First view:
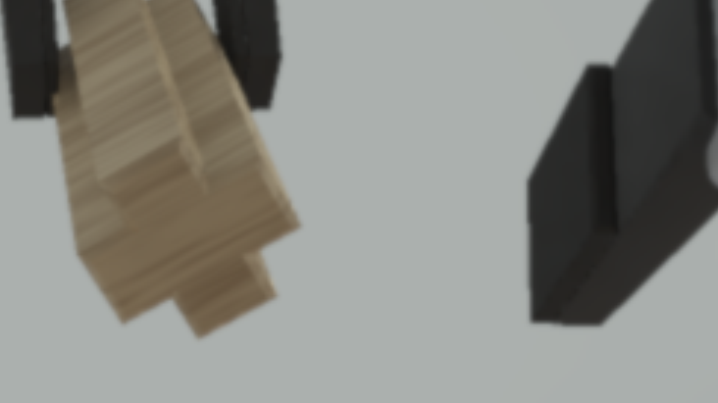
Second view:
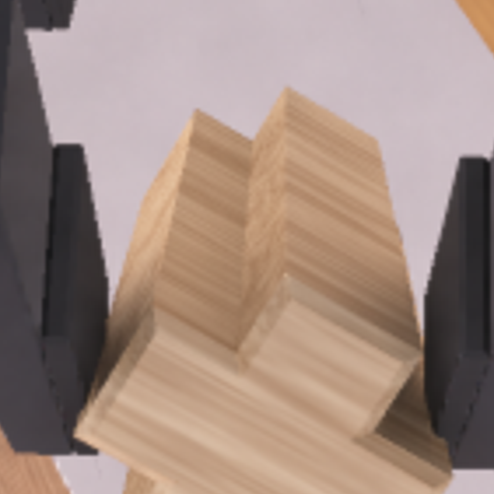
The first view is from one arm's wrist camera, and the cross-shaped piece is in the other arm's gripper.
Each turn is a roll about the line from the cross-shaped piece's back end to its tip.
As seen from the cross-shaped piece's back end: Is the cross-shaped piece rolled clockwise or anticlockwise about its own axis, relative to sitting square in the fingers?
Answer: clockwise
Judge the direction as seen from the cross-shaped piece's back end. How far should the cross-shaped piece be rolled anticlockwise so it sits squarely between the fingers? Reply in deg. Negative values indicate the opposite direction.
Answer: 29.0
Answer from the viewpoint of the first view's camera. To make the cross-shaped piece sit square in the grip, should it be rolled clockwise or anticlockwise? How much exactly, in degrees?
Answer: 29.0 degrees clockwise
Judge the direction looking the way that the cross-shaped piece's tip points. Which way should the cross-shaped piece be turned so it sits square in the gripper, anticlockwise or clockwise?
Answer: anticlockwise
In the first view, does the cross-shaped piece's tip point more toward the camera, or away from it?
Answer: toward
